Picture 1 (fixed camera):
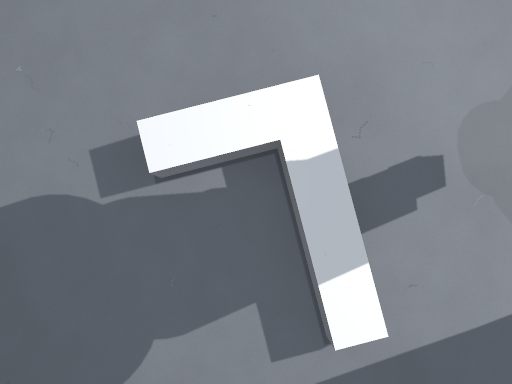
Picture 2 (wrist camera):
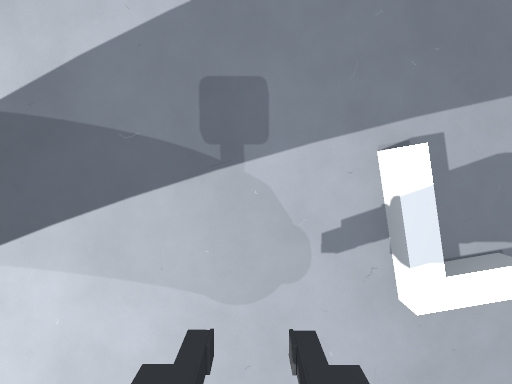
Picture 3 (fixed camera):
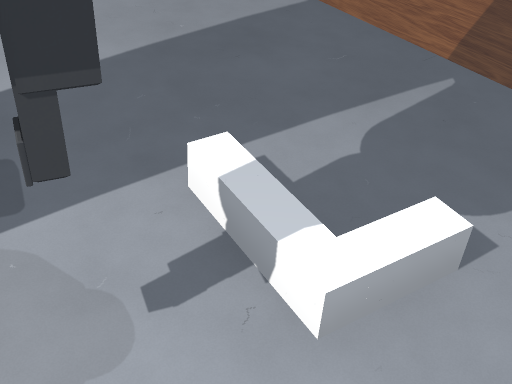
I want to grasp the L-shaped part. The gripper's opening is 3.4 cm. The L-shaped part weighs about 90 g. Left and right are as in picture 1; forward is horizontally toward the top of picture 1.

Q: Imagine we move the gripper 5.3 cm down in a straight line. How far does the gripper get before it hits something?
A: All the way
